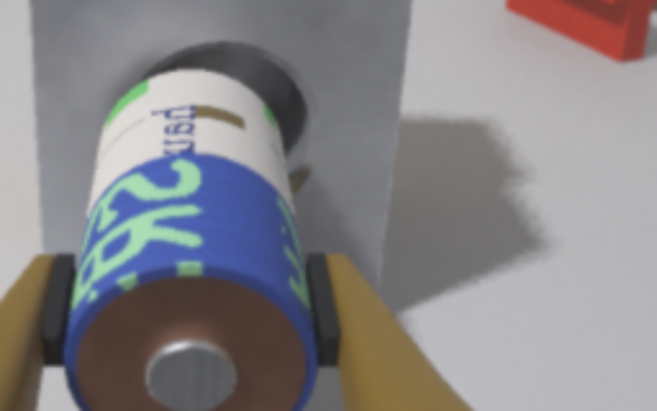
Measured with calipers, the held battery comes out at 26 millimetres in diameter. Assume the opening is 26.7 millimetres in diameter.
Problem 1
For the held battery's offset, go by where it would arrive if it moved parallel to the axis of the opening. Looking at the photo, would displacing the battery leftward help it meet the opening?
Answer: No
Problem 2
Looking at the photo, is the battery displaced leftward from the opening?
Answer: Yes
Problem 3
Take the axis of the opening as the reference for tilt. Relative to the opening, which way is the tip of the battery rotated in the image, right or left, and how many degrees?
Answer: Right, 1.7 degrees
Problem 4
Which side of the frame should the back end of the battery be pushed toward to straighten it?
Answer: Right
